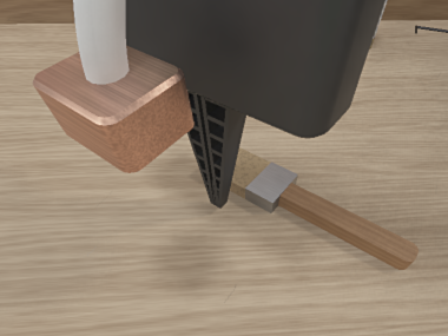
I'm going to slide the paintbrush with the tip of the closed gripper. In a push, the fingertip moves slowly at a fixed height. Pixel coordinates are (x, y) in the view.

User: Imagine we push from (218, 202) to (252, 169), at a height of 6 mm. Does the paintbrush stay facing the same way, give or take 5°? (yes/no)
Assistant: no
